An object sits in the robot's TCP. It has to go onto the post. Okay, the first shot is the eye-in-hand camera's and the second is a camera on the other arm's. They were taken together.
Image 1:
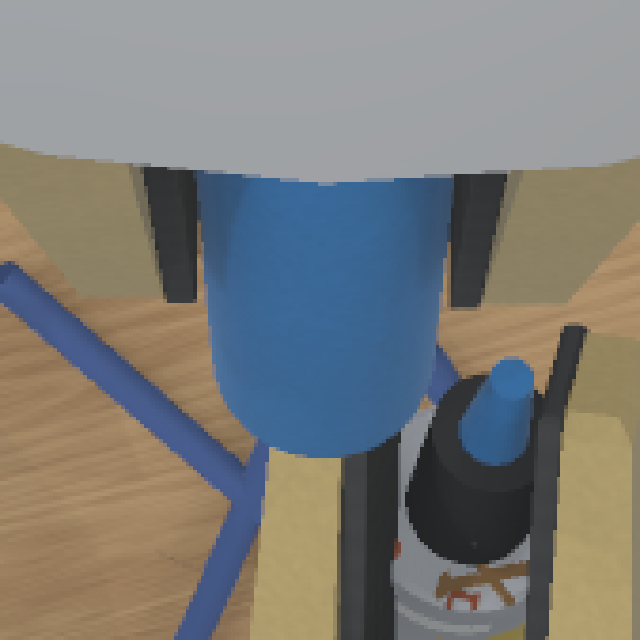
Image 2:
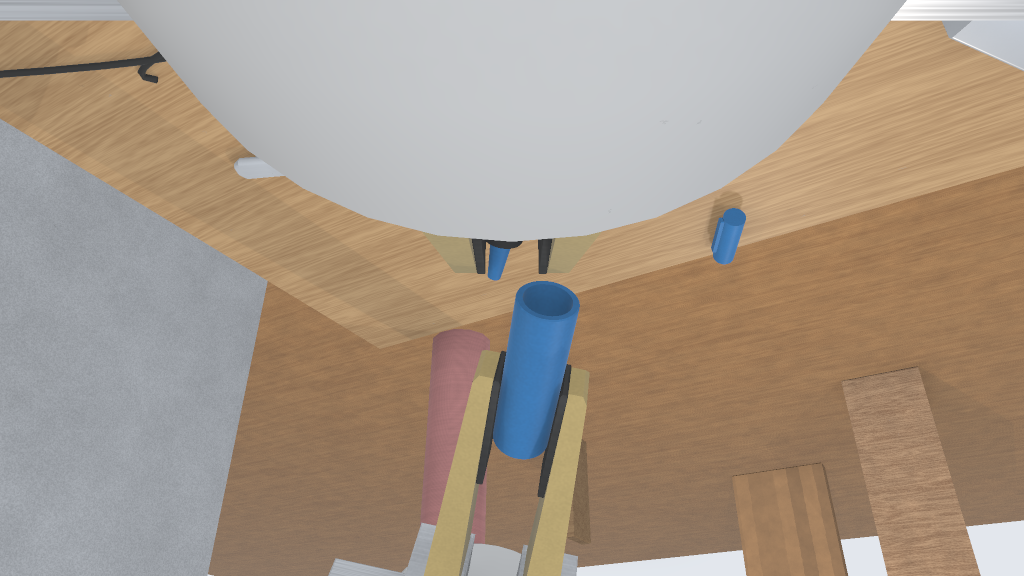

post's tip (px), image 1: (512, 378)
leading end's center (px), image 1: (323, 355)
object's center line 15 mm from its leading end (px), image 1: (324, 265)
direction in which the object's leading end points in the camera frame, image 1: [-0.01, 0.37, 0.93]
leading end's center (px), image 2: (547, 299)
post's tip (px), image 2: (494, 276)
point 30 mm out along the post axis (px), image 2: (474, 374)
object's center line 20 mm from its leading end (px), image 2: (534, 366)
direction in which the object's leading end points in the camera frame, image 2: [0.13, -0.79, -0.60]
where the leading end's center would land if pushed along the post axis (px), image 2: (550, 289)
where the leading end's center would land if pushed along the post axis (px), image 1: (320, 370)
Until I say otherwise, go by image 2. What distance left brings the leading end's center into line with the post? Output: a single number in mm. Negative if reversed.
13
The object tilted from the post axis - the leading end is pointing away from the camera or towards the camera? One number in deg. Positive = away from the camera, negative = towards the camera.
0.3
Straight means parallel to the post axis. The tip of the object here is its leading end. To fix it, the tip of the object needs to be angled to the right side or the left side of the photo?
It needs to be angled to the right side.
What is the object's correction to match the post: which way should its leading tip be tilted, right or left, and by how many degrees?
Right, 2.9 degrees
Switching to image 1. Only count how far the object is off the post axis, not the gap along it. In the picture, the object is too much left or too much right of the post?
Too much left
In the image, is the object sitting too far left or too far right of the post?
Left
